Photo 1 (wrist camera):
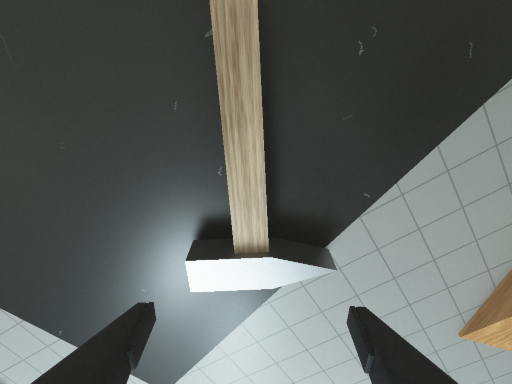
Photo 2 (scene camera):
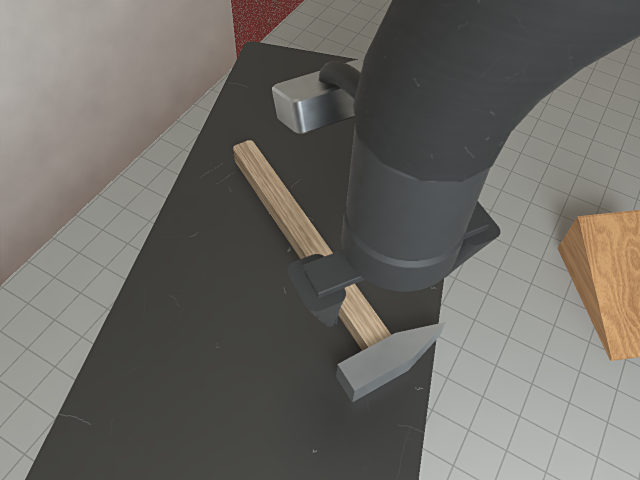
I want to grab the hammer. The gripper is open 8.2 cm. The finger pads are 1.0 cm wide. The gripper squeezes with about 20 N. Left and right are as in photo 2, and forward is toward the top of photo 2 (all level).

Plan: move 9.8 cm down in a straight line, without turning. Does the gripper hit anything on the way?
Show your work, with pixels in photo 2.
Path of the gripper's tip: (385, 296) to (371, 354)
Height above the table: 7.6 cm to -2.2 cm
After 7.7 cm, a finger hits the table at (416, 319).
Answer: Yes
